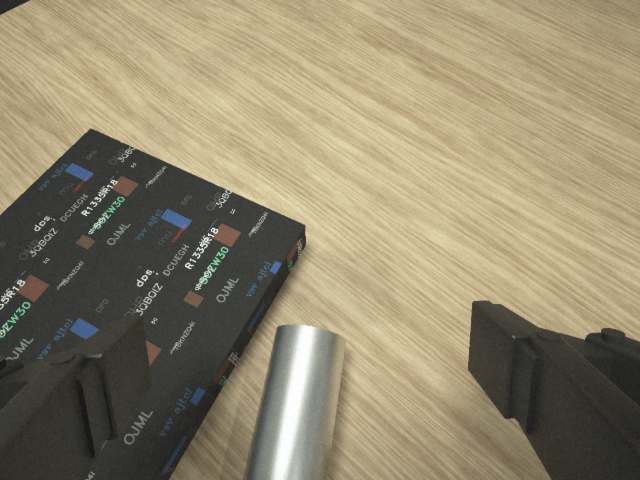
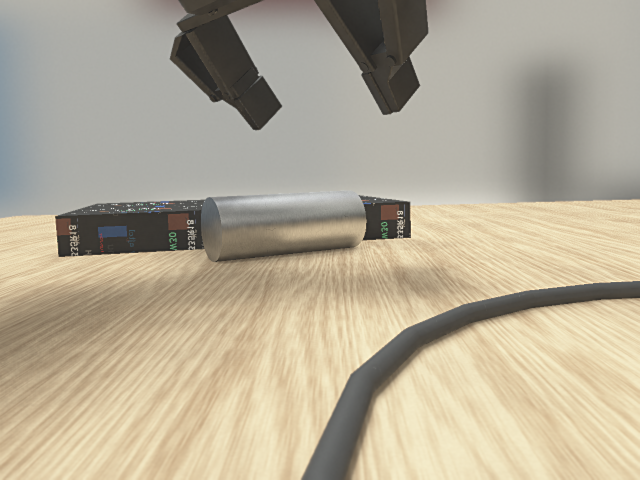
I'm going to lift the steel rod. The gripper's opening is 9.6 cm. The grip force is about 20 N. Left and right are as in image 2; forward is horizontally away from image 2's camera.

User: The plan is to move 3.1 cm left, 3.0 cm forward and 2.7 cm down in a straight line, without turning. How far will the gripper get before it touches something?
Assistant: All the way
